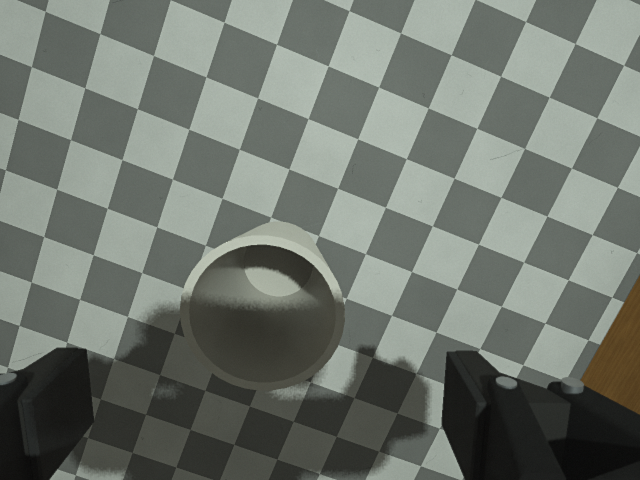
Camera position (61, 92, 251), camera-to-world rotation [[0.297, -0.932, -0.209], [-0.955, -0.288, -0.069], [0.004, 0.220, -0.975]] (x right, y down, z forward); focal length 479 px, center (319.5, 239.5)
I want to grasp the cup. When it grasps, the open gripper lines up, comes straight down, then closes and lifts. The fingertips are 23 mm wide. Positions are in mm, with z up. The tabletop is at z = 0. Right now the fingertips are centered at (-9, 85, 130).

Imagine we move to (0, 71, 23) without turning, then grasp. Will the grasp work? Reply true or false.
false

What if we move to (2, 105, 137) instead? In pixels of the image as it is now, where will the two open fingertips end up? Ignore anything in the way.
(7, 343) and (393, 346)

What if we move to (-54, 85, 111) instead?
(91, 471) and (382, 473)

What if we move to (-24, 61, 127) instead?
(166, 446) and (499, 448)

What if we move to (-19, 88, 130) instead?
(73, 411) and (420, 414)
